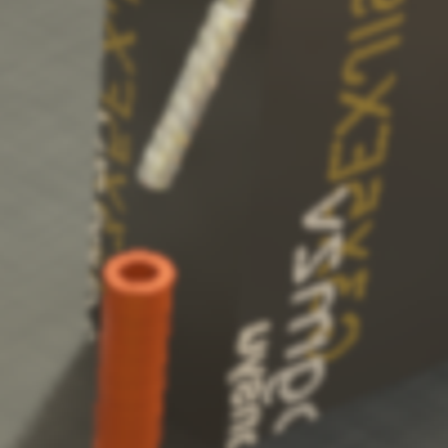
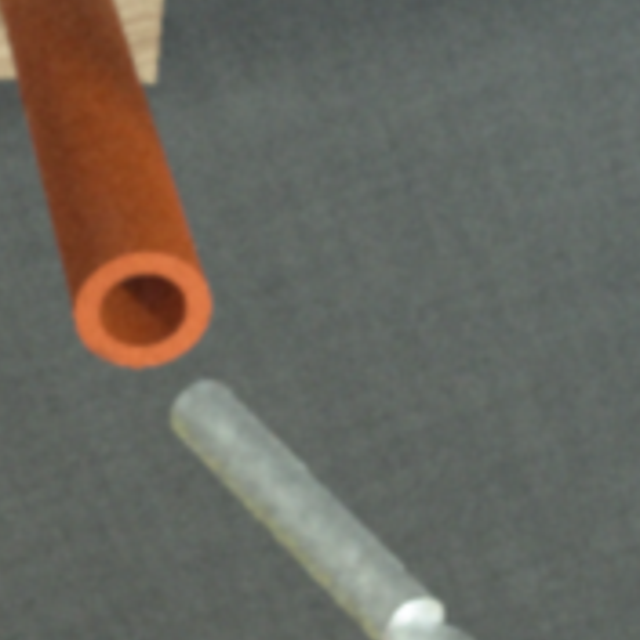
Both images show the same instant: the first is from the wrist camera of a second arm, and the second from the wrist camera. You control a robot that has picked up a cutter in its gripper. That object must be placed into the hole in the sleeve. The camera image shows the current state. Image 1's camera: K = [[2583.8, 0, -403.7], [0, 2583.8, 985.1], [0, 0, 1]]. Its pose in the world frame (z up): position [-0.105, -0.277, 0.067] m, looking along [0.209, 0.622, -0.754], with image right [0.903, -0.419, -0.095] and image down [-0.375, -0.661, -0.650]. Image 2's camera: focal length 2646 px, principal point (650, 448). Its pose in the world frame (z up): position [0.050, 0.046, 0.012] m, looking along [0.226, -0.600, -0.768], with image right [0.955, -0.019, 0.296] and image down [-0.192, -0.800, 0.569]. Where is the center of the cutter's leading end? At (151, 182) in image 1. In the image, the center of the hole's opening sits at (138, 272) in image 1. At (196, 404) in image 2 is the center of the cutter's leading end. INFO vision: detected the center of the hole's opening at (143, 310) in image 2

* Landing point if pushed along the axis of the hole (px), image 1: (145, 266)
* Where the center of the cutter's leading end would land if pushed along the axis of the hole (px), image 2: (164, 296)
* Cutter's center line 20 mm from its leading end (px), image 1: (221, 30)
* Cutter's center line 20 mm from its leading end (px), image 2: (386, 601)

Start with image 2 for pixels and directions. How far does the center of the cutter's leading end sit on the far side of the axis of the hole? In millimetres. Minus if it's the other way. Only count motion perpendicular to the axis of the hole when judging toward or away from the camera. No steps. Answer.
-0.6
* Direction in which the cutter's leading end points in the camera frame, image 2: [-0.61, -0.54, 0.59]

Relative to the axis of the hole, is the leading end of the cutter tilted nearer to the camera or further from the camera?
Nearer
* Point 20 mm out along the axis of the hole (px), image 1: (149, 129)
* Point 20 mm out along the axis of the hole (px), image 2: (197, 499)
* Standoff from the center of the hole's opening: 12.0 mm
